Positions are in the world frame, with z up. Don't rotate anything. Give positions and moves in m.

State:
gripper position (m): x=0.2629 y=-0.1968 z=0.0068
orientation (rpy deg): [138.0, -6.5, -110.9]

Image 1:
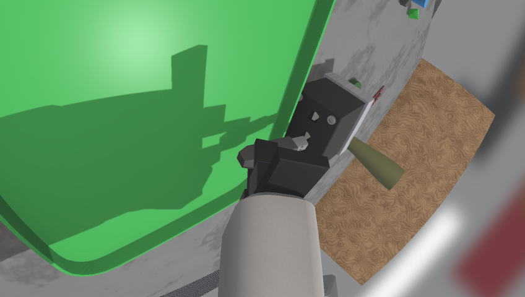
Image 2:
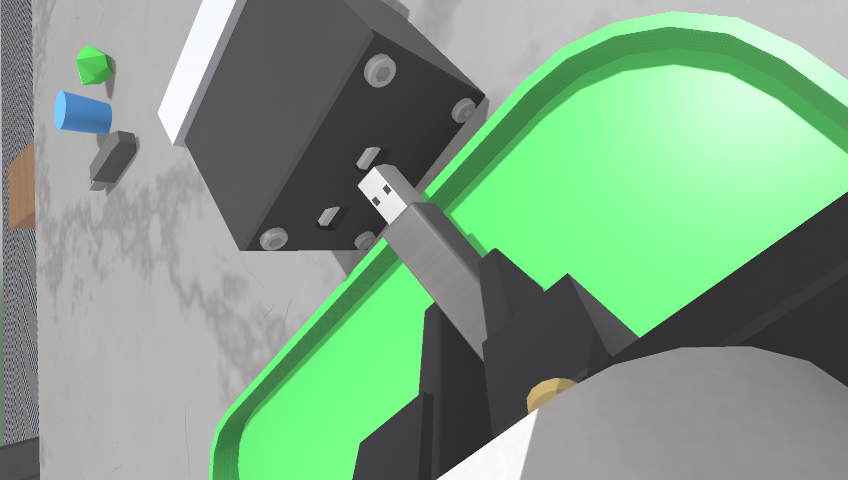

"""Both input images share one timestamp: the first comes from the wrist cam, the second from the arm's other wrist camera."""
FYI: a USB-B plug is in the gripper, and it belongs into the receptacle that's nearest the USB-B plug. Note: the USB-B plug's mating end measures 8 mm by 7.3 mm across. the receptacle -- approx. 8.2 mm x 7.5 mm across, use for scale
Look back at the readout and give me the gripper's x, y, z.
x=0.2629 y=-0.1968 z=0.0068
